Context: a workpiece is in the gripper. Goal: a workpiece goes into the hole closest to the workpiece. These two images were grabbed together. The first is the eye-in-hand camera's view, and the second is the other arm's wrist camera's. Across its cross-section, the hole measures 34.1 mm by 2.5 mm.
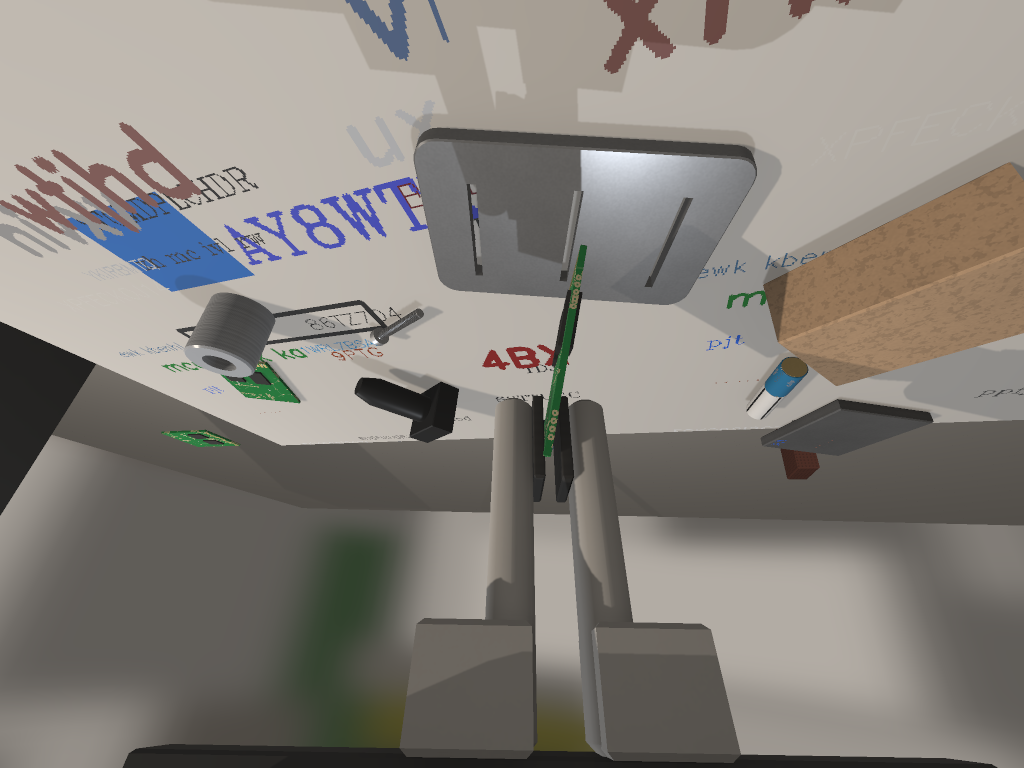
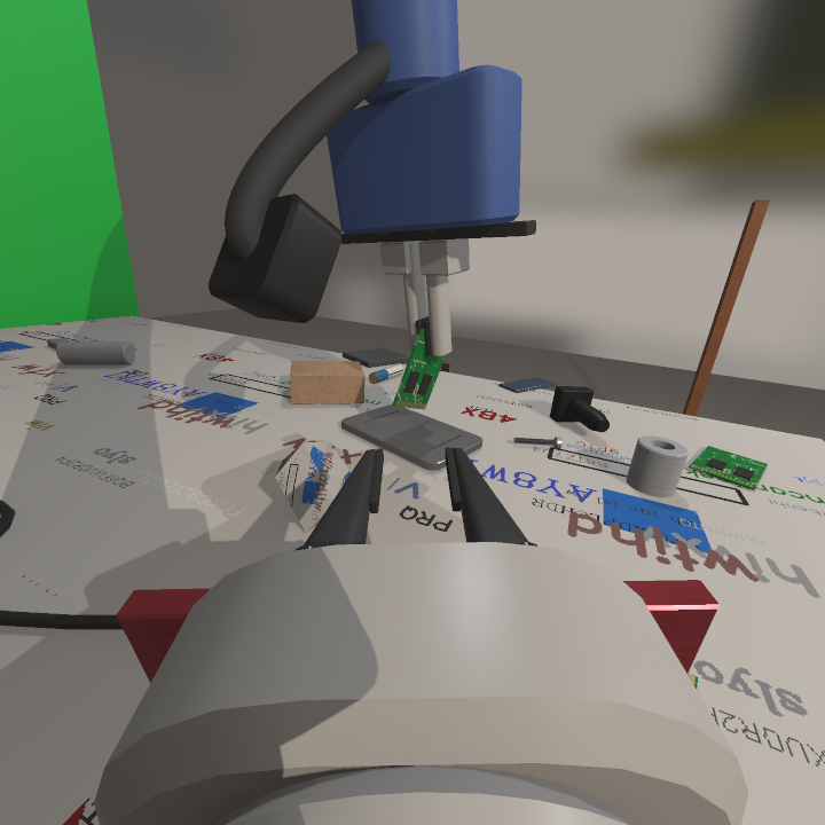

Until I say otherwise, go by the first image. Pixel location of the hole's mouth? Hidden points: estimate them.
[570, 241]

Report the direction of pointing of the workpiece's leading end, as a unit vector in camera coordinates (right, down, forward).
[0.19, -0.97, 0.17]

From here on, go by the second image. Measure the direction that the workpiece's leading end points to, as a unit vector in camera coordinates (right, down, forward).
[-0.35, 0.92, 0.19]

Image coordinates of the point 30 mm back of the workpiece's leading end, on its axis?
[425, 364]

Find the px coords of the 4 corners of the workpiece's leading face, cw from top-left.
[392, 405], [423, 408], [424, 409], [393, 406]

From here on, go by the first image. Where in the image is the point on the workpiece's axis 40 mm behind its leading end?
[550, 419]

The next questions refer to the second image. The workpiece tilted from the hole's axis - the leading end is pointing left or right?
Left

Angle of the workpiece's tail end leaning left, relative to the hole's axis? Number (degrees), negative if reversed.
-16.2

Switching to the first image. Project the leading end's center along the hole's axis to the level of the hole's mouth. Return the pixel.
[576, 235]

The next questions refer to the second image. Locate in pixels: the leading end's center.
[409, 407]

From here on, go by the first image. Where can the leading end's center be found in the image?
[575, 275]

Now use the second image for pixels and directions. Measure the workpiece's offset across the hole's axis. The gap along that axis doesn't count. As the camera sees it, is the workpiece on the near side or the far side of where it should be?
the near side

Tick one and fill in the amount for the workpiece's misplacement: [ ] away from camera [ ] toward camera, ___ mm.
Toward camera, 0.9 mm

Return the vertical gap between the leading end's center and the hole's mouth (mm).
15.1 mm

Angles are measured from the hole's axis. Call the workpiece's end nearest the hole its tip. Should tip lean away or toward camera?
away

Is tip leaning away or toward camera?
toward

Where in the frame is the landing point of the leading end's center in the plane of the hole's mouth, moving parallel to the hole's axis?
[407, 428]

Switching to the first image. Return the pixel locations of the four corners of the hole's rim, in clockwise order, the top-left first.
[574, 190], [583, 191], [567, 281], [559, 280]

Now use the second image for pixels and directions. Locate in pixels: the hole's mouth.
[411, 428]

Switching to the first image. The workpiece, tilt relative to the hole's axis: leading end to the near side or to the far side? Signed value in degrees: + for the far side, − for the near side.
-16.8

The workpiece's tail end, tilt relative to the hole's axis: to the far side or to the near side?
Far side
